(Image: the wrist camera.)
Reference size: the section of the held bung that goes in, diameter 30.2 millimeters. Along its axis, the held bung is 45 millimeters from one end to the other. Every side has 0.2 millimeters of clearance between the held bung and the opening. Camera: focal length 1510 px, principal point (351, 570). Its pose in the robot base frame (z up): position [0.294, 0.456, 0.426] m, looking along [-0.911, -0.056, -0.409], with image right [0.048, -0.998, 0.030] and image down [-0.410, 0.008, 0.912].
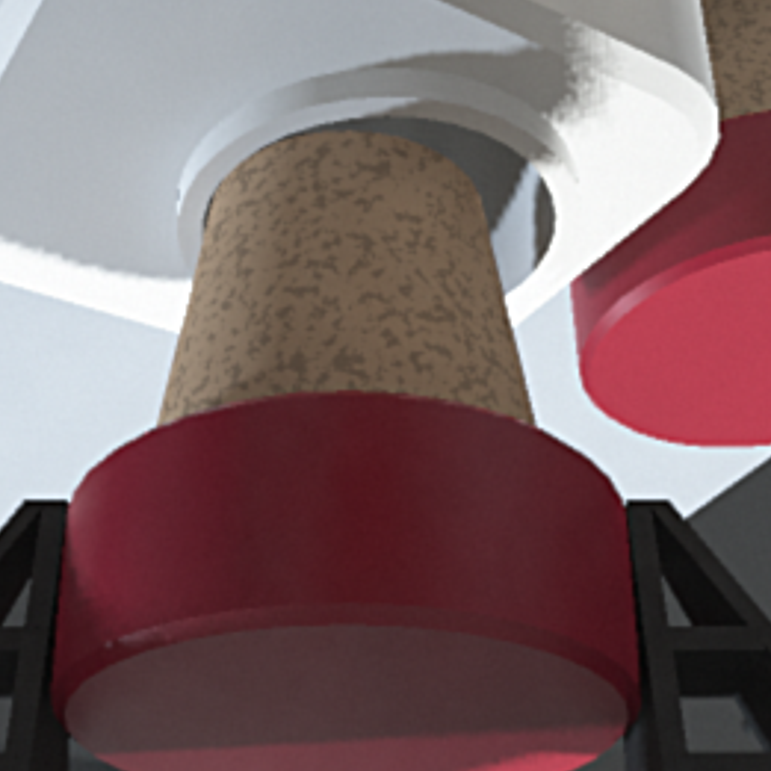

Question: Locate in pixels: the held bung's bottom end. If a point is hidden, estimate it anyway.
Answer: (347, 223)

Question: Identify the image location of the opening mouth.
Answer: (379, 236)

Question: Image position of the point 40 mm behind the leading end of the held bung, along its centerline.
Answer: (346, 665)

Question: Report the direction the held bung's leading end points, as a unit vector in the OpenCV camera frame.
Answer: [0.00, -0.91, 0.41]

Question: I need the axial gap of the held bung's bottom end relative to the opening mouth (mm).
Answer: 1 mm

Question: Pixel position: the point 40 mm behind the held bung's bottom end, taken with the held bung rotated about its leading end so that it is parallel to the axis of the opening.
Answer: (363, 666)

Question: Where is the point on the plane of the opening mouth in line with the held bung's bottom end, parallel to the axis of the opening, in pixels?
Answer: (347, 218)

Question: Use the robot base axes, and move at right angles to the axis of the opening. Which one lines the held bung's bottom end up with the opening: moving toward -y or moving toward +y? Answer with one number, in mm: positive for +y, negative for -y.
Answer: -3

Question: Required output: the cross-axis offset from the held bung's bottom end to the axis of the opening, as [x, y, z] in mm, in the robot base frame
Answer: [-2.5, -2.9, 0.0]

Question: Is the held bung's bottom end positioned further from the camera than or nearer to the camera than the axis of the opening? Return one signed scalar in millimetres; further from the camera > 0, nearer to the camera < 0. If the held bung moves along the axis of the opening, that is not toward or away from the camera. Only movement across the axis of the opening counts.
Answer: -3

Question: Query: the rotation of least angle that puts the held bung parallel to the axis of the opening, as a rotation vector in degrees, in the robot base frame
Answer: [2, 0, 0]

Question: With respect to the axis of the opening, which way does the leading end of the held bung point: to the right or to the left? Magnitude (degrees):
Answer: right, 1.7 deg

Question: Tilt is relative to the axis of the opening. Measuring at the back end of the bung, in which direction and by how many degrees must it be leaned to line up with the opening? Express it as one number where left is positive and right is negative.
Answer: -1.7°

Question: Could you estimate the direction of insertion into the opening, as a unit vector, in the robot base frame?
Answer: [0.00, 0.00, -1.00]

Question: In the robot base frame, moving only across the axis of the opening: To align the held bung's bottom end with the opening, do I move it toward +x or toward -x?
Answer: -x

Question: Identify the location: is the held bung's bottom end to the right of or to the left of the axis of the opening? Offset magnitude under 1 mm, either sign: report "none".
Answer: left

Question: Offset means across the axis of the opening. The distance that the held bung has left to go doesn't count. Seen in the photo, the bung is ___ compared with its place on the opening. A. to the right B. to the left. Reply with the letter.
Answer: B
